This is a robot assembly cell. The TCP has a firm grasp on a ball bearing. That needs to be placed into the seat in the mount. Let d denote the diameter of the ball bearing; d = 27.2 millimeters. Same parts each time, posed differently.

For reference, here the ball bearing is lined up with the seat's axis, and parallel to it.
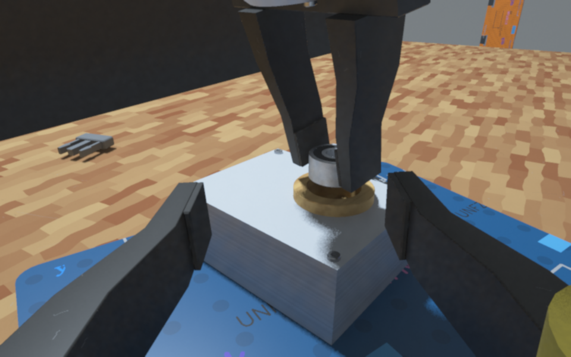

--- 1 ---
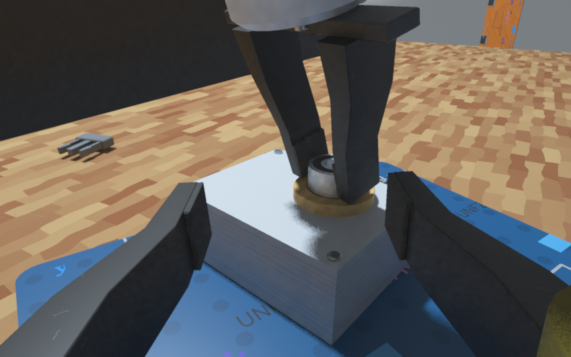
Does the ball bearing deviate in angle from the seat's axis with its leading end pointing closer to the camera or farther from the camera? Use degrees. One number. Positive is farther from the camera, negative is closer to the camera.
0.2

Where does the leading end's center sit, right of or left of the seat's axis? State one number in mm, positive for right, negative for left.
0

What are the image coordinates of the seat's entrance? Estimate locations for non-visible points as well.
x=333, y=185

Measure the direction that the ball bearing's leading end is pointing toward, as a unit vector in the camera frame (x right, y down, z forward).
[-0.01, 0.90, 0.44]

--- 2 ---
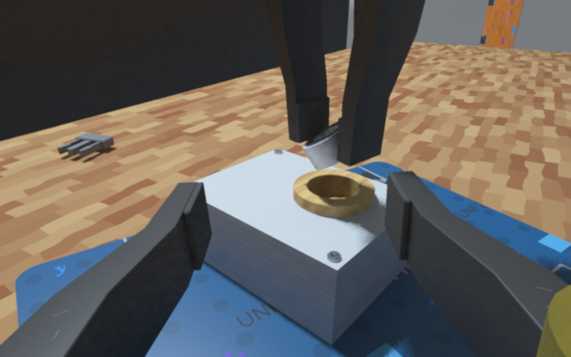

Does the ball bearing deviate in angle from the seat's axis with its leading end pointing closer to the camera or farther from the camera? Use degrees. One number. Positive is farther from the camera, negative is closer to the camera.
-4.9

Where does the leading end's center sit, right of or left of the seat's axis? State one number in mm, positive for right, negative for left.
1

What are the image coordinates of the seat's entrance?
x=333, y=185

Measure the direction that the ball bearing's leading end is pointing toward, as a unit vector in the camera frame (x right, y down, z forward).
[0.54, 0.81, 0.24]

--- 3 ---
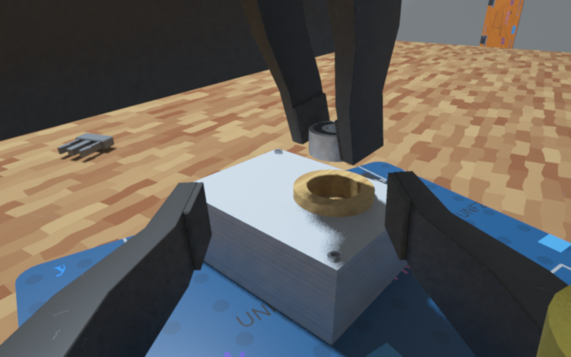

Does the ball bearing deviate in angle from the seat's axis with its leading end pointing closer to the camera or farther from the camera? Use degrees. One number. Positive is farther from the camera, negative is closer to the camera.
-1.2

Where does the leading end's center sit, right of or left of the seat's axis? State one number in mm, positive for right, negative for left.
0

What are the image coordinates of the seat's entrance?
x=333, y=185

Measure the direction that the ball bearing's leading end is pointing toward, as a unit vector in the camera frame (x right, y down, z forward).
[0.01, 0.91, 0.42]

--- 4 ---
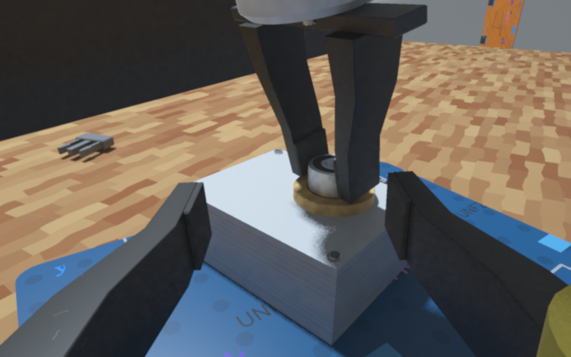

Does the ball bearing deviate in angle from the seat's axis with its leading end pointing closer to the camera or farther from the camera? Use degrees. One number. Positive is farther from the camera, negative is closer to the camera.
0.0

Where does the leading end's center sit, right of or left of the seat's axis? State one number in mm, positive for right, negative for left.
0

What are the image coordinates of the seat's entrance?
x=333, y=185

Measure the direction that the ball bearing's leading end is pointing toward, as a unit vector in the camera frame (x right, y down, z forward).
[-0.01, 0.90, 0.44]
